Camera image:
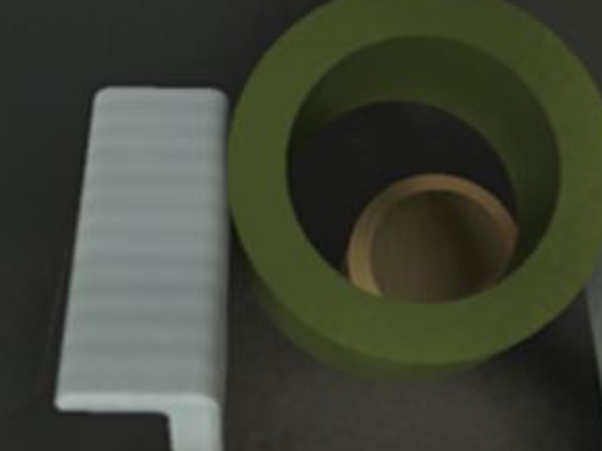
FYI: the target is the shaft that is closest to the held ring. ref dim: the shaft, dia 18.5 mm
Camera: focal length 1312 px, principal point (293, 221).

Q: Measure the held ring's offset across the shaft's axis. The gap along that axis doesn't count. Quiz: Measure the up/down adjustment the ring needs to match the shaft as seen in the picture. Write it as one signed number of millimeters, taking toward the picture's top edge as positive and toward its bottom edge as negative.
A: -1 mm

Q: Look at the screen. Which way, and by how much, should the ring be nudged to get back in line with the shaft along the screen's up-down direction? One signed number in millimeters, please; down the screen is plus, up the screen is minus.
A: +1 mm

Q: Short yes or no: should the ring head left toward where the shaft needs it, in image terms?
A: No

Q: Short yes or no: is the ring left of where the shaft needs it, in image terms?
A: Yes

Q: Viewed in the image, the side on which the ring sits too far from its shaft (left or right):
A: Left
